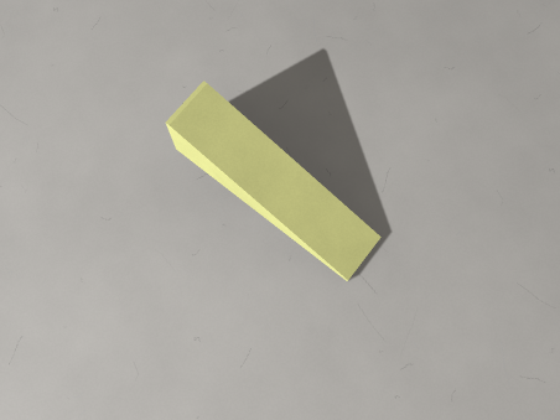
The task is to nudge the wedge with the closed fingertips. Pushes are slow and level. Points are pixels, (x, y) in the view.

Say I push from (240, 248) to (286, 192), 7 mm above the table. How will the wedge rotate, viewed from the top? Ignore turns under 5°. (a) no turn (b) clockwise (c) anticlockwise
c
